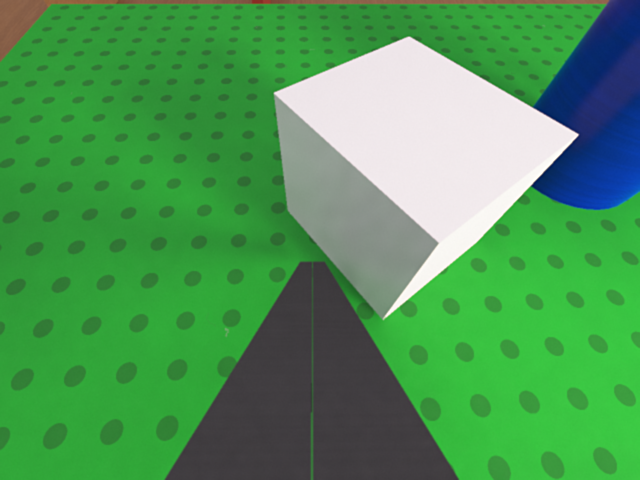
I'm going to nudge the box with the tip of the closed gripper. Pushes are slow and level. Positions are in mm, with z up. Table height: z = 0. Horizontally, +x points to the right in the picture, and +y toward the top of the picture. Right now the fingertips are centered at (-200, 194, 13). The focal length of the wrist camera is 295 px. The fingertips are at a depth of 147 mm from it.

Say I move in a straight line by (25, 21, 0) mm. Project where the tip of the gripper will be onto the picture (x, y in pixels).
(360, 231)

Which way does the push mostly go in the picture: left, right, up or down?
right

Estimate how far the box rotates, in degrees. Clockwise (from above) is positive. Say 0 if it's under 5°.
0

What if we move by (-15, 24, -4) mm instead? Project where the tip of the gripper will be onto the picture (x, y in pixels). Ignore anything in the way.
(285, 229)

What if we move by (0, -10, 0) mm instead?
(312, 284)
